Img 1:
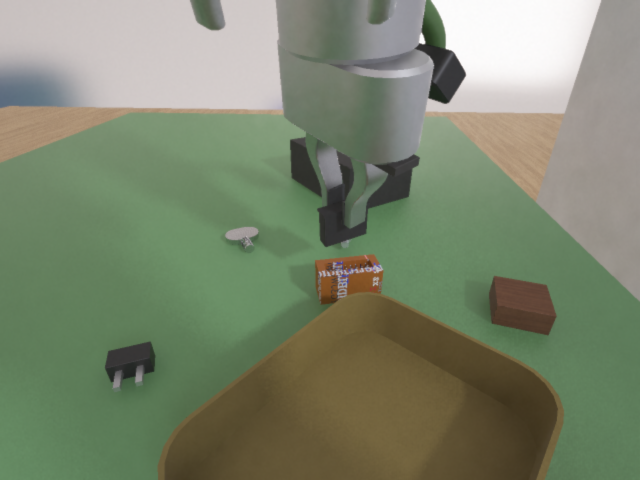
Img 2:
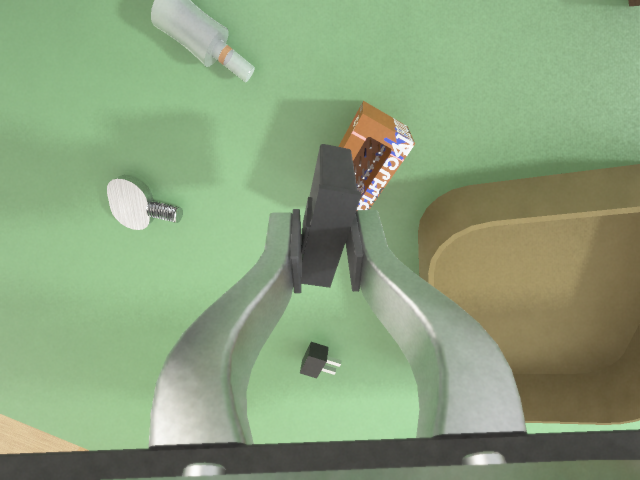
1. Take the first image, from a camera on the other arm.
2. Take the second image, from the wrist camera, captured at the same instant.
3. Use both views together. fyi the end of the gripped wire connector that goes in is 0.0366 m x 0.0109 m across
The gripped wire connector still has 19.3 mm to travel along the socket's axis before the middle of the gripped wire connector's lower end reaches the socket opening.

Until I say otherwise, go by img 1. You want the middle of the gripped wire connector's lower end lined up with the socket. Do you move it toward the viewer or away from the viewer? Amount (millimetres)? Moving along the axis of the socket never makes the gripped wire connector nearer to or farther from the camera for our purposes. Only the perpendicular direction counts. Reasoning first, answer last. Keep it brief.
Img 1: leading end at (343, 236), socket at (348, 265)
Img 2: leading end at (325, 191), socket at (356, 181)
Let g be the gap along the axis, d the offset away from img 1's camera, and s the offset to the right in img 1
s ≈ -5.0 mm
In img 1 it looks 22.1 mm out along the axis: 0.83 g + 0.56 d + 0.01 s = 22.1
In img 2 it looks 4.4 mm out along the axis: 0.39 g - 0.61 d - 0.68 s = 4.4
Solving: g = 19.4 mm, d = 10.8 mm
So: 10.8 mm toward
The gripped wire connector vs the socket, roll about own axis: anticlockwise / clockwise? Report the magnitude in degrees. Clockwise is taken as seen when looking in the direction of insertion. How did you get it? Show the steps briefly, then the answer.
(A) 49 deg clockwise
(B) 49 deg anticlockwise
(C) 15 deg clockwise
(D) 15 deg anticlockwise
Across its leading end, its midline runs from (322, 243) to (363, 230)
Matched to the socket, that would run from (320, 240) to (365, 233)
So it's rolled about 15° anticlockwise
So: D
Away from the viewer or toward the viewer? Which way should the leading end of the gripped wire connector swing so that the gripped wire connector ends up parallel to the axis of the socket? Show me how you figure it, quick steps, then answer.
If it were straight, the gripped wire connector would be seen about 60° from end-on
It's seen about 51° from end-on
Its back end leans 60 - 51 = 9° toward the viewer, so its leading end points away from the viewer
So: toward
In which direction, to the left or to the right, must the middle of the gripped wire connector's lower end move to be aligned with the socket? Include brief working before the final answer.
Leading end at (343, 236), socket at (348, 265)
Gap along the axis ≈ 19.3 mm
Pushed straight in, it lands at (342, 257)
Its miss has a component of 6.3 px to the left
Scale that way ≈ 1.25 px/mm
Offset = 6.3 / 1.25 = 5.0 mm
So: right
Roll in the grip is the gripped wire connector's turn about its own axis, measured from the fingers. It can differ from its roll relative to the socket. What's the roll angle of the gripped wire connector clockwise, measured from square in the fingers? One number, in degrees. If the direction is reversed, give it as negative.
12
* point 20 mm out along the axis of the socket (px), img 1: (349, 243)
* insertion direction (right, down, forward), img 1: [0.00, 0.86, 0.50]
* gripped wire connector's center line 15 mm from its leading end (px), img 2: (325, 215)
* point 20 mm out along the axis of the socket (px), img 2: (355, 202)
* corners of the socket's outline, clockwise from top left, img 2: (368, 135), (393, 149), (347, 219), (325, 208)
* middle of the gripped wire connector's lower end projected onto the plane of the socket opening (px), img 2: (330, 172)
